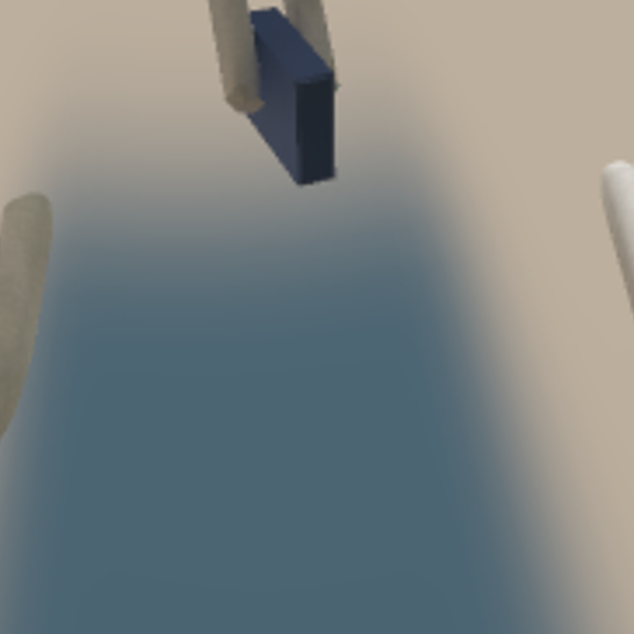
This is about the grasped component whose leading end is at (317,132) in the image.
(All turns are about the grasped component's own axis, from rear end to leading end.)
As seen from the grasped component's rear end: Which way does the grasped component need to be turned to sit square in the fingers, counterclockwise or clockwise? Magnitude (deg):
11 deg counterclockwise

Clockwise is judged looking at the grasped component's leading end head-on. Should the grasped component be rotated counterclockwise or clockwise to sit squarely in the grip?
clockwise

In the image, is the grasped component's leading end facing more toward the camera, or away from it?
toward
